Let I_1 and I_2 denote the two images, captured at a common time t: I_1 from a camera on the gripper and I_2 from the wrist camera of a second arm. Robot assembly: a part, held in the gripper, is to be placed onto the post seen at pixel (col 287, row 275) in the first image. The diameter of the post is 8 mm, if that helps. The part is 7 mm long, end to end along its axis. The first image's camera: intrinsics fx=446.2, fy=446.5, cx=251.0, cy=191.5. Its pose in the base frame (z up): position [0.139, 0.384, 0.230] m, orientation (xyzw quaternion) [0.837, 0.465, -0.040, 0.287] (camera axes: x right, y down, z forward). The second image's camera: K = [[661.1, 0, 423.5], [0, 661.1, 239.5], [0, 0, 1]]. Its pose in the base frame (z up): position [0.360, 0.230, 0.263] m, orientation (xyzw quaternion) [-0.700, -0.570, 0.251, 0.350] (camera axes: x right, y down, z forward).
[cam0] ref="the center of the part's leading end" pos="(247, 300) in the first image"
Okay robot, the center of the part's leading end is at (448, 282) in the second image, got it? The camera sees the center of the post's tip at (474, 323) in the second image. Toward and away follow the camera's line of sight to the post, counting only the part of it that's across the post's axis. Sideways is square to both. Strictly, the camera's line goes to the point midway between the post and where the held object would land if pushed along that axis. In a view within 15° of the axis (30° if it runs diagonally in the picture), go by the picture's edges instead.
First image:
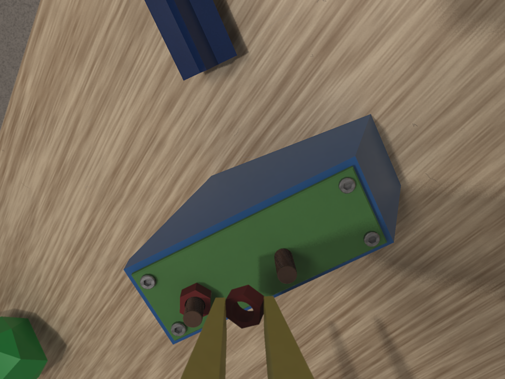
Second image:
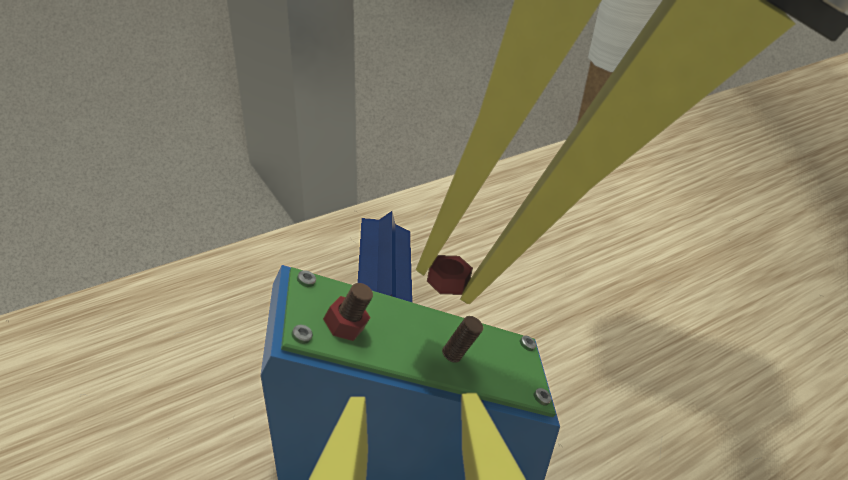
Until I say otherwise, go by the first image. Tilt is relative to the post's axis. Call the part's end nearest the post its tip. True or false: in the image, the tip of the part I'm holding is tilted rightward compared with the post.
True
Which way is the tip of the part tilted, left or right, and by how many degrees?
Right, 19 degrees
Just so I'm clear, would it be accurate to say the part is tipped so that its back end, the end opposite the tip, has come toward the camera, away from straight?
No
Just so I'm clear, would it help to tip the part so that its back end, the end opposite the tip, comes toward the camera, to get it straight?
Yes
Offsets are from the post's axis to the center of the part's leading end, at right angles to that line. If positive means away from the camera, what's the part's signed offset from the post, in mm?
+2.4 mm
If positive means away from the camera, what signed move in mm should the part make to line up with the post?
-2.4 mm
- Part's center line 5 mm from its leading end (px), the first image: (243, 309)
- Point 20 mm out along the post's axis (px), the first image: (293, 302)
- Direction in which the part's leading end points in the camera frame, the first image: [0.29, -0.36, 0.89]
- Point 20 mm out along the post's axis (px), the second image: (503, 284)
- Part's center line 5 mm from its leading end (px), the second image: (450, 271)
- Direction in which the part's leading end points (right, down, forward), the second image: [-0.13, 0.81, 0.57]
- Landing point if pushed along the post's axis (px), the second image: (433, 305)
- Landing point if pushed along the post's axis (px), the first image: (247, 285)
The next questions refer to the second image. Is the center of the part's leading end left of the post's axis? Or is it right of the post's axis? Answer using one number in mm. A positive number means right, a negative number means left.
-15.3
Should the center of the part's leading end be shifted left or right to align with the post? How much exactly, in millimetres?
15.3 mm right
